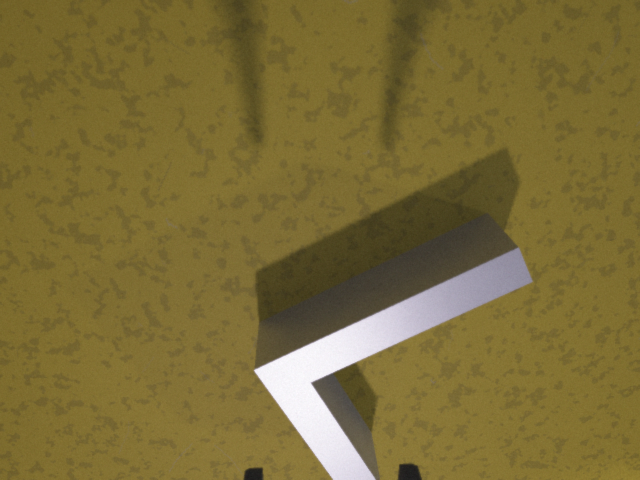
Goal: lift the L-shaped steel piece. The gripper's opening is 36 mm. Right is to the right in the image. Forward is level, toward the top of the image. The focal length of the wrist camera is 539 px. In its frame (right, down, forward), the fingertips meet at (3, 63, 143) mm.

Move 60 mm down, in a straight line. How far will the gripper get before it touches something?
About 54 mm

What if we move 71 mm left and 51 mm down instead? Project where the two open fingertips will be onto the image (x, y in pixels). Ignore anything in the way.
(65, 364) and (170, 362)

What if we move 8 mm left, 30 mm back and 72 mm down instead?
(255, 388) and (343, 386)
